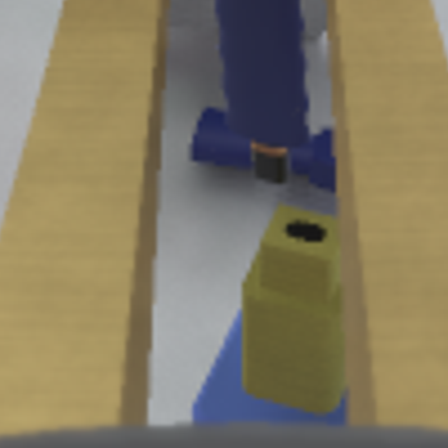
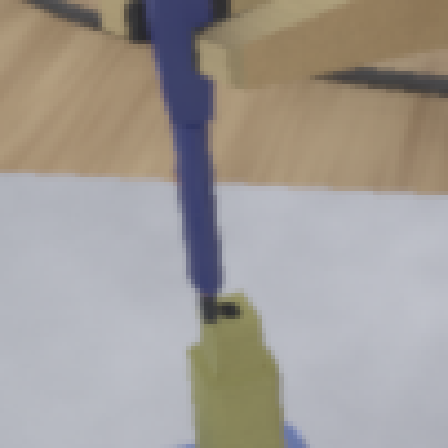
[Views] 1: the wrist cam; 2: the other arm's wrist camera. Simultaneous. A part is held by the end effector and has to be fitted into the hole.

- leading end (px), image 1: (271, 175)
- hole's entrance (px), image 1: (305, 231)
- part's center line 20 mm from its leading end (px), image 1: (260, 36)
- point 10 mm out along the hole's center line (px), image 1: (308, 169)
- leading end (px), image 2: (209, 314)
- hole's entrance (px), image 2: (229, 310)
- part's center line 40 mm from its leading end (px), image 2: (181, 41)
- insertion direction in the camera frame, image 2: [0.03, 0.89, 0.45]
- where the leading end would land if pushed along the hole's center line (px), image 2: (211, 337)
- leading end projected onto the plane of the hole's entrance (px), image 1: (270, 195)
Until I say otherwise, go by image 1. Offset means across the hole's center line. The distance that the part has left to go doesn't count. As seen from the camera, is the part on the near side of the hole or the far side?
far
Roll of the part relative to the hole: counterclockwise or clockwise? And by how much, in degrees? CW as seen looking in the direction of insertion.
Can't tell exactly from this view: probably between 32 degrees clockwise and 3 degrees counterclockwise. I'd look again from closer, or from another side.
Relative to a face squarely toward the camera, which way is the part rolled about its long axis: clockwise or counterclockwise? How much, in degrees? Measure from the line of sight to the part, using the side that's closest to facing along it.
Can't tell exactly from this view: probably between 44 degrees clockwise and 6 degrees clockwise. A closer look or another angle would help.
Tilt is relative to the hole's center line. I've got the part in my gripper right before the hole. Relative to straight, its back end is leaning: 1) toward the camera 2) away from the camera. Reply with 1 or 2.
2
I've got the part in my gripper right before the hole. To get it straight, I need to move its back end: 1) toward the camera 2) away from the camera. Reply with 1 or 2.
1
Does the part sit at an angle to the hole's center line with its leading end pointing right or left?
right
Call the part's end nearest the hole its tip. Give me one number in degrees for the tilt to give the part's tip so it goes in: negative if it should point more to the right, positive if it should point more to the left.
+5°
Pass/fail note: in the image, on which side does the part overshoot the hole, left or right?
Left
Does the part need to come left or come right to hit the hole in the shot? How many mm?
Right, 4.1 mm
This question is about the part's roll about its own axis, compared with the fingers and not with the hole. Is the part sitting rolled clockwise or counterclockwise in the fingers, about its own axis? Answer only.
clockwise
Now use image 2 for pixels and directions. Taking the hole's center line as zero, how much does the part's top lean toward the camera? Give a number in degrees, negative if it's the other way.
6
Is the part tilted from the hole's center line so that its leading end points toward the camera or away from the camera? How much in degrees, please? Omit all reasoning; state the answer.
away, 6 degrees
